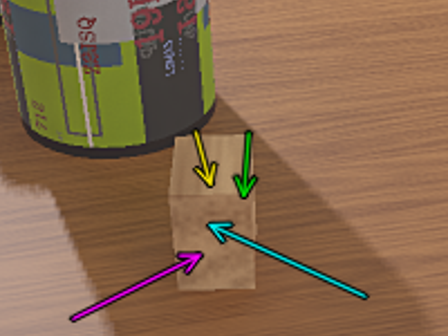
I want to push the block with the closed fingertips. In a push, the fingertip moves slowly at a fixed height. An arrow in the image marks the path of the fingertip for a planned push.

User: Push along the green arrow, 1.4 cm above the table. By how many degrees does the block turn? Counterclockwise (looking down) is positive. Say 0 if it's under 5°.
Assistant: -20
